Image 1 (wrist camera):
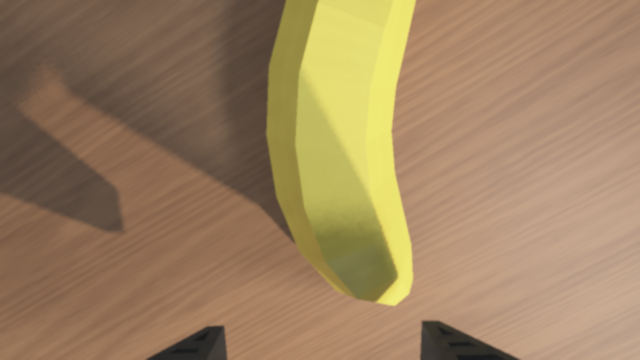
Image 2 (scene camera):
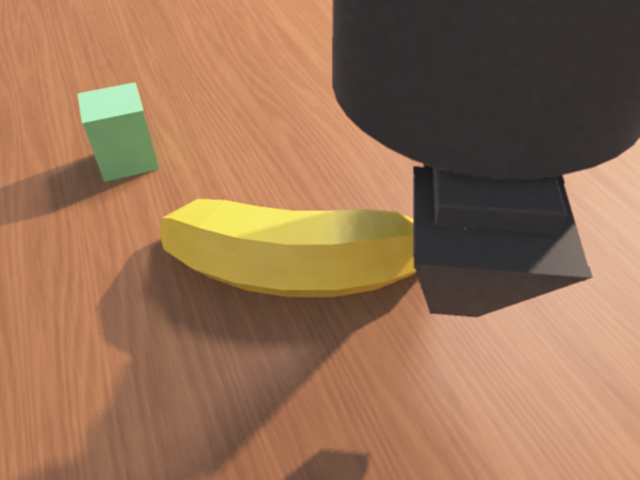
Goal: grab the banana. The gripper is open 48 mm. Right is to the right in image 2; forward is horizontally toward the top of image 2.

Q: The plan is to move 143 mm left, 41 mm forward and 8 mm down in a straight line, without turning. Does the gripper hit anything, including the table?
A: Yes.
